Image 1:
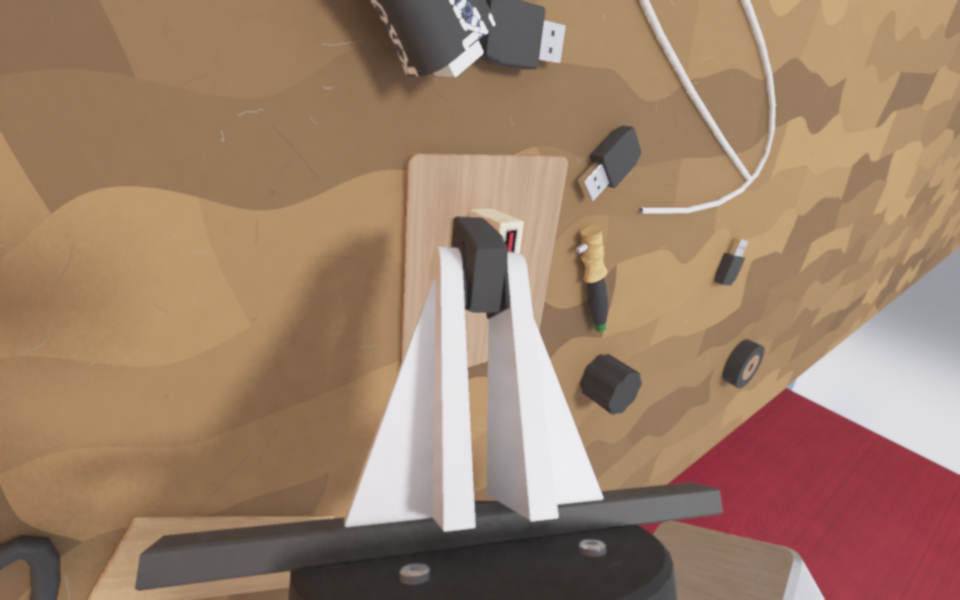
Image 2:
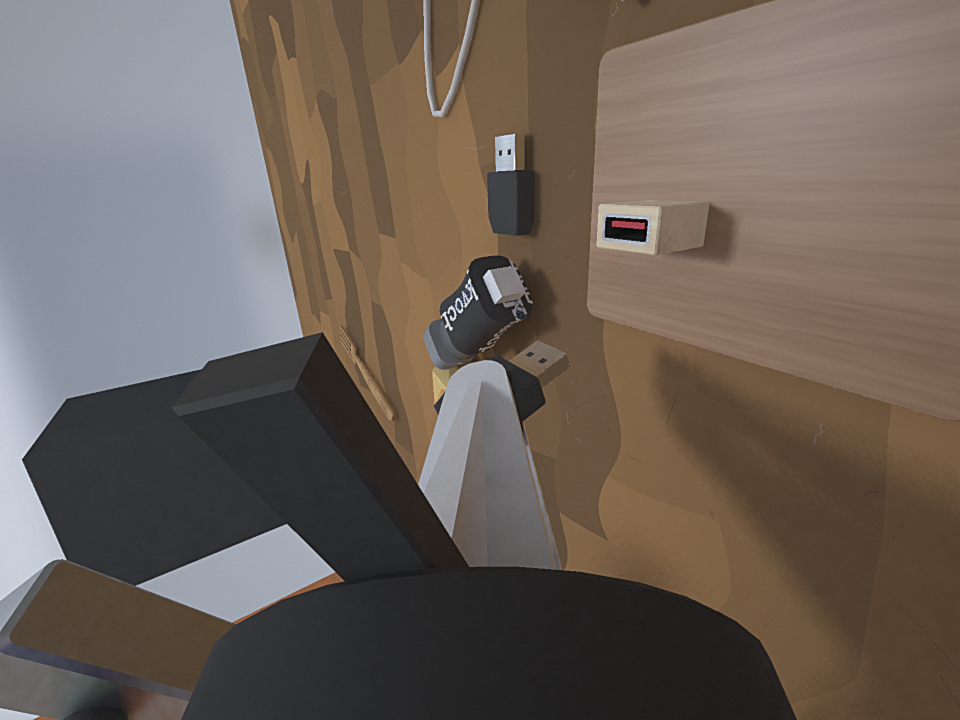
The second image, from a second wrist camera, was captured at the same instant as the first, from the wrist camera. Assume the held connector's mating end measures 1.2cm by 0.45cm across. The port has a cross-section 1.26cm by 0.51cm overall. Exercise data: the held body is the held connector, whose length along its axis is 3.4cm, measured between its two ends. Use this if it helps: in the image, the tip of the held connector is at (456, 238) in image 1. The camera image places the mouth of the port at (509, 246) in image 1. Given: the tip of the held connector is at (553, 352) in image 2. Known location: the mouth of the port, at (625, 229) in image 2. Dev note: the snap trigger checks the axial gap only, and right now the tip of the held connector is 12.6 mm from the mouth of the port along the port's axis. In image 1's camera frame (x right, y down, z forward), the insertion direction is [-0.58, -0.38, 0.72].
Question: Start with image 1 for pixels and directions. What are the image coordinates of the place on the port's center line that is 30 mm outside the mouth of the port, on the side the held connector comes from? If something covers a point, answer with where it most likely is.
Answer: (569, 276)
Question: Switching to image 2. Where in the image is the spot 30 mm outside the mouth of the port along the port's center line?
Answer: (527, 242)
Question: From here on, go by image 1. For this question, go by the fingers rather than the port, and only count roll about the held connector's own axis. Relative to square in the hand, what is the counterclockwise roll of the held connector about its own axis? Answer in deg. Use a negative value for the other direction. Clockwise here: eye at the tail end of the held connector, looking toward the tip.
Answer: +3
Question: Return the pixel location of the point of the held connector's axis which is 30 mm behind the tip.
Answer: (483, 275)
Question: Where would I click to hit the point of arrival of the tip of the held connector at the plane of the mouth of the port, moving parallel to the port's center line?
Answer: (434, 226)
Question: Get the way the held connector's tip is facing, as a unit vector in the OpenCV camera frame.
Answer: [-0.26, -0.38, 0.88]
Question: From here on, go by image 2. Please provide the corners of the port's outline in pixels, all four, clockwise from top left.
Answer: (605, 216), (648, 219), (646, 242), (604, 237)
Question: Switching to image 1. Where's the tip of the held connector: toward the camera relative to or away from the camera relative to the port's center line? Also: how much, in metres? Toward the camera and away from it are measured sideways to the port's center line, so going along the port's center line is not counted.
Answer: toward, 0.0330 m
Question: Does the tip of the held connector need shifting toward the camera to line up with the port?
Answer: no
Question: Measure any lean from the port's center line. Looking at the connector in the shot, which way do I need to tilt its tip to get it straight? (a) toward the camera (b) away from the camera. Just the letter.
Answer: a
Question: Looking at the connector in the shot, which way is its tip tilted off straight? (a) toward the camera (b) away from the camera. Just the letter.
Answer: b
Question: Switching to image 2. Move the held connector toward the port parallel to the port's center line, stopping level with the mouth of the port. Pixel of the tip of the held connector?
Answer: (587, 342)
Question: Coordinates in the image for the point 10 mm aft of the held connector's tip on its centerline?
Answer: (526, 373)
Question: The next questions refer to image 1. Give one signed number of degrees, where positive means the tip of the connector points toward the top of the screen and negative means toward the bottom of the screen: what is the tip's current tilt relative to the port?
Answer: 8
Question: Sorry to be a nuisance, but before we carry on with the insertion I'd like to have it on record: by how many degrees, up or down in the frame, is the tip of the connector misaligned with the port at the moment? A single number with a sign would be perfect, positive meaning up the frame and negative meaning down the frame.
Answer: +8°
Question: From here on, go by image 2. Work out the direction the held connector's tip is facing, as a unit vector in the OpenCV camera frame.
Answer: [0.77, -0.54, 0.33]
